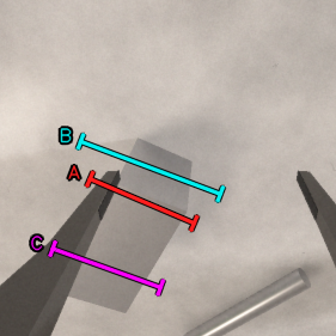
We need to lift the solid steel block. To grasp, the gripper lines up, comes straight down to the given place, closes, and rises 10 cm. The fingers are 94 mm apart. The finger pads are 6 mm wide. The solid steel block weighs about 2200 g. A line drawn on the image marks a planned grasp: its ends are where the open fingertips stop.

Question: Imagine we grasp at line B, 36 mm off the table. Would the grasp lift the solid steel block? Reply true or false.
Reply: false
